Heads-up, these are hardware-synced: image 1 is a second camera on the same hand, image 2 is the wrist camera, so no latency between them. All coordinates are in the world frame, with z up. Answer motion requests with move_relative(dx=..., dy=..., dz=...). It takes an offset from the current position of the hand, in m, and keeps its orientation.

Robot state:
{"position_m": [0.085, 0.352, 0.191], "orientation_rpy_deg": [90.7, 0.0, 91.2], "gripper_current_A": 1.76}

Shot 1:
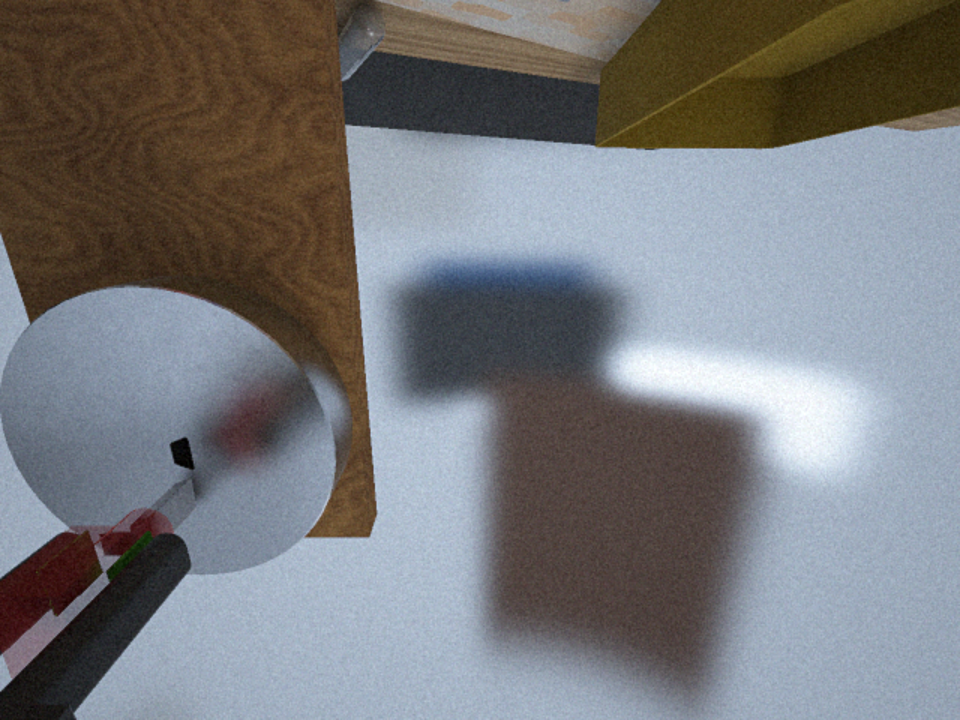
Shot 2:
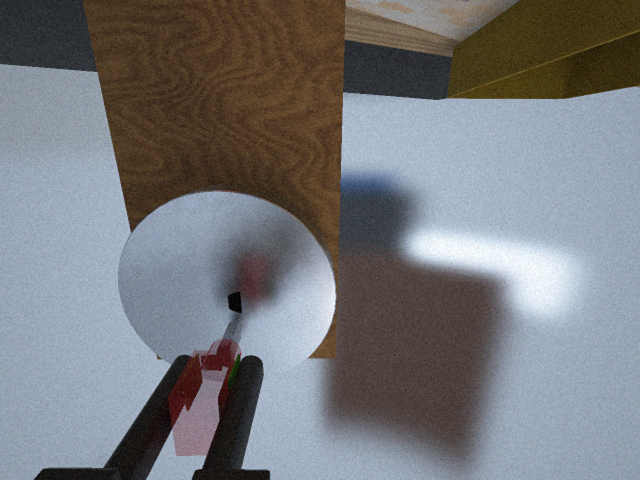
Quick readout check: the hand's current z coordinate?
0.191 m
